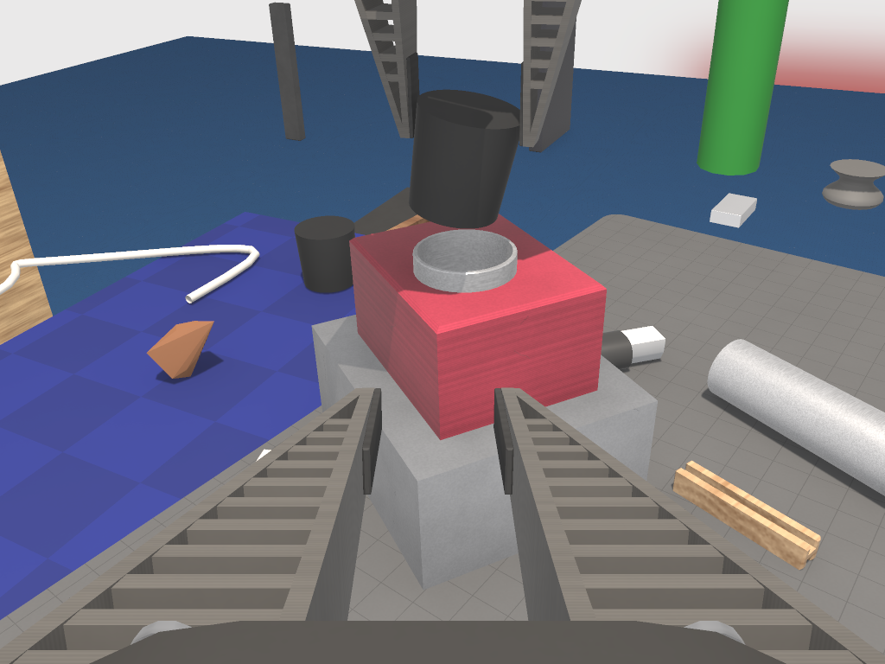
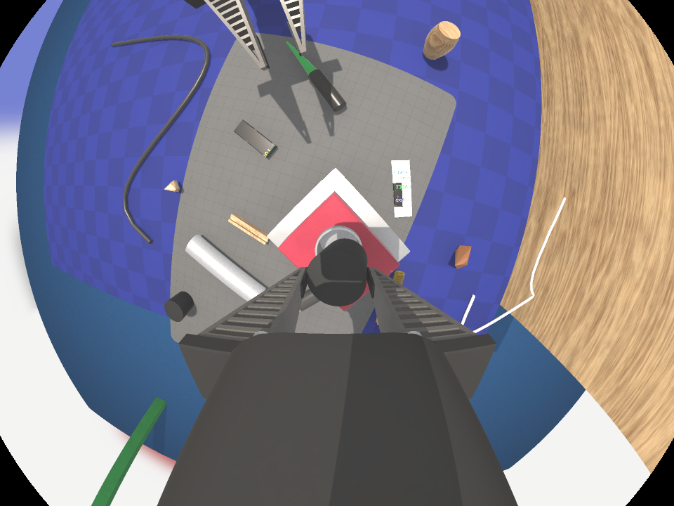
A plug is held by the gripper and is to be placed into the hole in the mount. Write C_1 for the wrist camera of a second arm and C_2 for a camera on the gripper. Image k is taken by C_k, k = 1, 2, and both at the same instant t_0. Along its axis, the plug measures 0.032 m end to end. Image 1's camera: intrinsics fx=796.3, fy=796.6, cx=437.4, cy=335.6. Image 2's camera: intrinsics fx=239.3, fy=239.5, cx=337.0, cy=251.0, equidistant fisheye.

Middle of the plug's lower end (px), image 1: (453, 207)
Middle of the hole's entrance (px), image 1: (464, 249)
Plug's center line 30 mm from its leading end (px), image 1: (470, 114)
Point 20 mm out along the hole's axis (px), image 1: (464, 190)
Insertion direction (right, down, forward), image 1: [0.03, 0.86, 0.51]
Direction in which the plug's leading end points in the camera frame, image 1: [-0.15, 0.82, 0.55]
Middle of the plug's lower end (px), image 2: (345, 259)
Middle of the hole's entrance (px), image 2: (338, 251)
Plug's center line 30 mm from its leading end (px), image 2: (336, 278)
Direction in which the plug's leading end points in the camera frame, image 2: [0.19, -0.29, 0.94]
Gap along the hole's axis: 13.3 mm
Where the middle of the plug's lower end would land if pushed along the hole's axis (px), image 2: (344, 253)
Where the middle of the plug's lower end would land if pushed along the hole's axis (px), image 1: (454, 246)

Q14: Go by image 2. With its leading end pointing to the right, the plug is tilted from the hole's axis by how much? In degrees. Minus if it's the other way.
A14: +11

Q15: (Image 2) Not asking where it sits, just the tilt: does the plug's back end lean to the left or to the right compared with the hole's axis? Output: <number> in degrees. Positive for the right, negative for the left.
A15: -11

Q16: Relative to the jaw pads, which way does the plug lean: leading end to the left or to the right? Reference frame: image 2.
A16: Right

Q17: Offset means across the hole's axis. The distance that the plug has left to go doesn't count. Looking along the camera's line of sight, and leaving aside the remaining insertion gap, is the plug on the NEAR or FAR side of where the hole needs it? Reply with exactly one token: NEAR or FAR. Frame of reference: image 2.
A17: FAR

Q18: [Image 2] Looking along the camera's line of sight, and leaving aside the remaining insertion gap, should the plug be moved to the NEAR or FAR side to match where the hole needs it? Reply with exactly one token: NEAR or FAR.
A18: NEAR
